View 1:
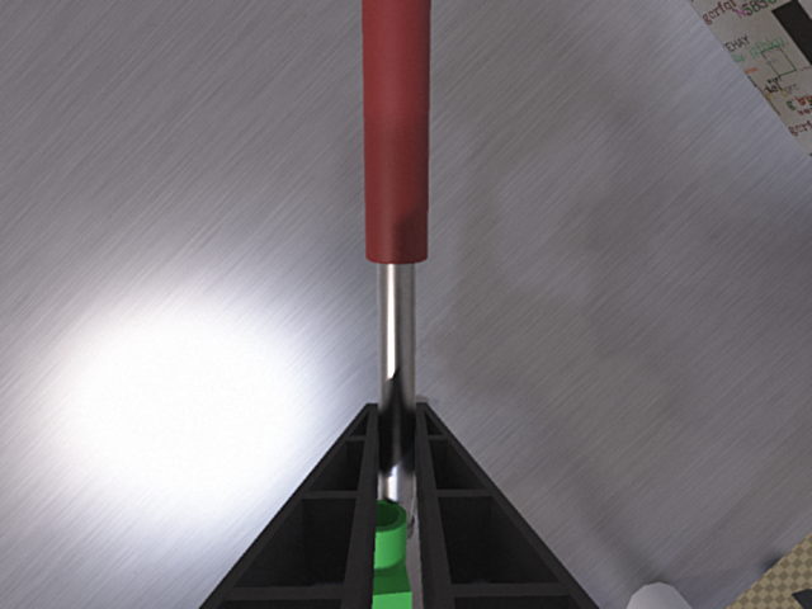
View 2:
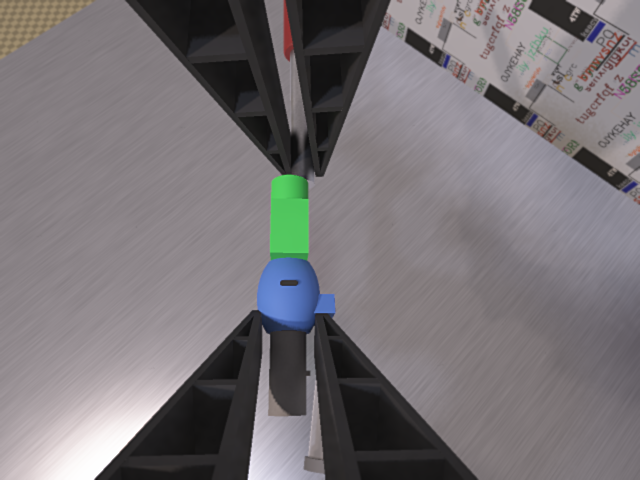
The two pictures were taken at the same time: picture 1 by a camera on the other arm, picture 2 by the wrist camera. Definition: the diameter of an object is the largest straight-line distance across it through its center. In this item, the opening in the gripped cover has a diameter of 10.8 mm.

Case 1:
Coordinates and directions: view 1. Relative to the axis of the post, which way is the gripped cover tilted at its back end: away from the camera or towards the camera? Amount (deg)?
Towards, 2.1°

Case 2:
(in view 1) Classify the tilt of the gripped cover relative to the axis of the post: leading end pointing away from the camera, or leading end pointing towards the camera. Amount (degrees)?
Away, 2.1°

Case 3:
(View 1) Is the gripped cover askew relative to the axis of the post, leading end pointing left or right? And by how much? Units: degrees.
Right, 0.8°

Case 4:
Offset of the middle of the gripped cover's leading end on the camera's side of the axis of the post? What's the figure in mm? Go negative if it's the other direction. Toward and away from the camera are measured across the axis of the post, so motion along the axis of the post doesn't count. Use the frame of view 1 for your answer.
7

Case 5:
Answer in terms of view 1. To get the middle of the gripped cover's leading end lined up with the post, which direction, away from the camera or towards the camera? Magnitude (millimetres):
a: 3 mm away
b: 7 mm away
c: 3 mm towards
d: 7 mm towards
b

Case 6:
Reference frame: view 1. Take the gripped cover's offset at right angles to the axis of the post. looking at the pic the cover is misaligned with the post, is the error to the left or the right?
to the left

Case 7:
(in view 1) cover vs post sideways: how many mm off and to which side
5 mm, left

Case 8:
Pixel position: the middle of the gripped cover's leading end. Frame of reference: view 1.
(379, 514)

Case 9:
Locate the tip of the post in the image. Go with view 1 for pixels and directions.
(396, 494)

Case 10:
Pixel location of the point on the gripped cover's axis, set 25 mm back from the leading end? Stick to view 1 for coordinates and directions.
(379, 595)

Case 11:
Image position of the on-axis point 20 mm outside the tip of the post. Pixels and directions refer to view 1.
(396, 555)

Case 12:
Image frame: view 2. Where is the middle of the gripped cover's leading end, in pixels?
(290, 182)

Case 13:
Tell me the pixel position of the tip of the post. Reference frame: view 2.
(302, 184)

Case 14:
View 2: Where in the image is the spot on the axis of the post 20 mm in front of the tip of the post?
(303, 229)

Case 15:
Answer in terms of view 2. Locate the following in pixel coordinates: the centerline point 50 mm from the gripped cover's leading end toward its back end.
(288, 305)

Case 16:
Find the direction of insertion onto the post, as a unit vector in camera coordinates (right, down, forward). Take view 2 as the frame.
[-0.03, -0.96, 0.29]

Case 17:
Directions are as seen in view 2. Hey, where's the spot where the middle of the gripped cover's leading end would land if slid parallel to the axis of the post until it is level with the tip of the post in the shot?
(289, 178)

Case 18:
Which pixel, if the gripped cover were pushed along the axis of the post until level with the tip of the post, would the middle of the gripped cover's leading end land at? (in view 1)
(379, 508)
